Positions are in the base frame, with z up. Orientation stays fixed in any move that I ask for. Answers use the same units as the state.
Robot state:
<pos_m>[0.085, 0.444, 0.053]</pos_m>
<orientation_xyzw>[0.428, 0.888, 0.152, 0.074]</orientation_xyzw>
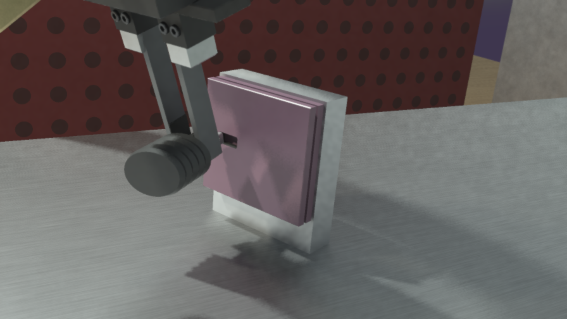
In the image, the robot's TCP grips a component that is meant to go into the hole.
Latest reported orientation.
[0.428, 0.888, 0.152, 0.074]
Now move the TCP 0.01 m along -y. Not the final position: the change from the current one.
[0.000, -0.010, 0.000]
